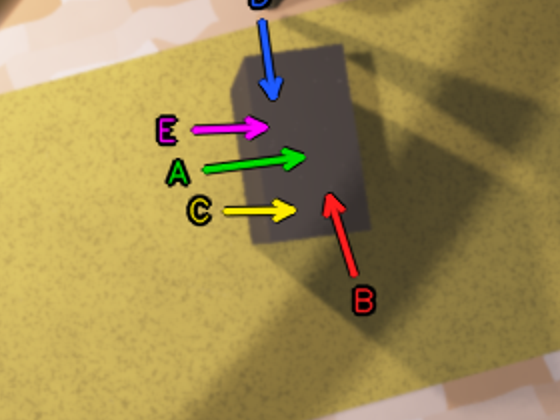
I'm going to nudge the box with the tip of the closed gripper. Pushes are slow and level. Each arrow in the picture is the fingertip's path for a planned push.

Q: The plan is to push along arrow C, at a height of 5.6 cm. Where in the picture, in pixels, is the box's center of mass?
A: [293, 152]

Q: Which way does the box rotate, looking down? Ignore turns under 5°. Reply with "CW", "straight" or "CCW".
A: CCW
